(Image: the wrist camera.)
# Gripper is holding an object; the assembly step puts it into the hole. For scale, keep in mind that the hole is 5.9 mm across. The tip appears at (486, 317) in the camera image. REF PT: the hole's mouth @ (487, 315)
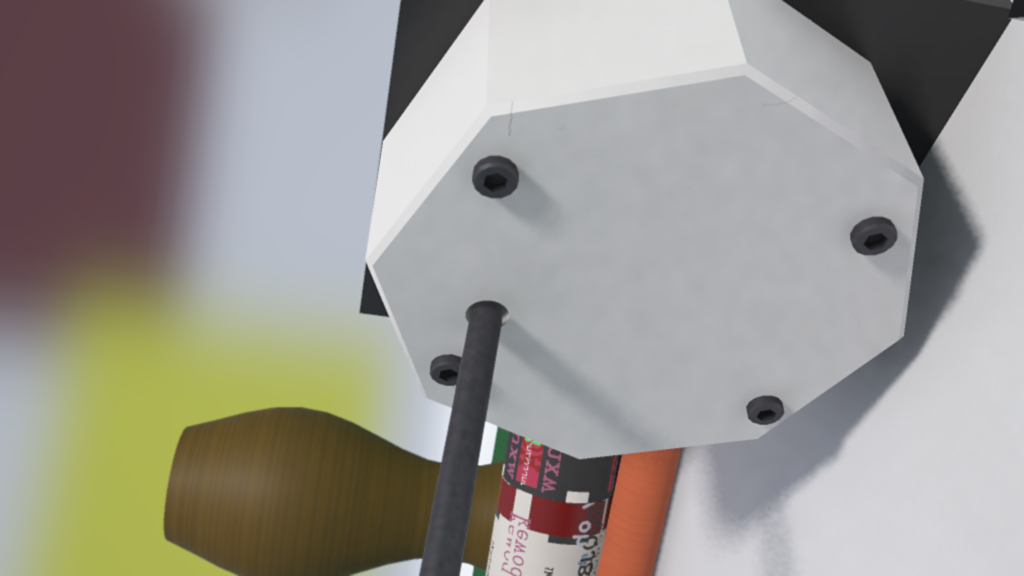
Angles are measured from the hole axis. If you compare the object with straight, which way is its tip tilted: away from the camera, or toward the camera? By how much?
Toward the camera, 1.5 degrees

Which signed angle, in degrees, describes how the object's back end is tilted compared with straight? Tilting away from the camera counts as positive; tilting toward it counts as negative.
+1.5°

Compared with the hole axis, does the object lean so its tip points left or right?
right

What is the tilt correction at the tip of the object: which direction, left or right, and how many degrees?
Left, 6.7°

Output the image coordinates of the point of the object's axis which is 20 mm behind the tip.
(464, 440)

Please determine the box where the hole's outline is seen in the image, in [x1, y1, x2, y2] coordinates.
[465, 300, 509, 330]

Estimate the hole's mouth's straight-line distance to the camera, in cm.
13.4 cm

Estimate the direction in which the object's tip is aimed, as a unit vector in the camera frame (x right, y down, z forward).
[0.11, -0.72, 0.68]

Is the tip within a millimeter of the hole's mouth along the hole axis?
yes

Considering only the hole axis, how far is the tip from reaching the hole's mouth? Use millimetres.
0.4 mm

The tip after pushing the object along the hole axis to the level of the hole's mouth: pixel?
(486, 315)

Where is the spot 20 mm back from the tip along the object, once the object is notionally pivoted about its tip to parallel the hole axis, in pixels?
(483, 439)
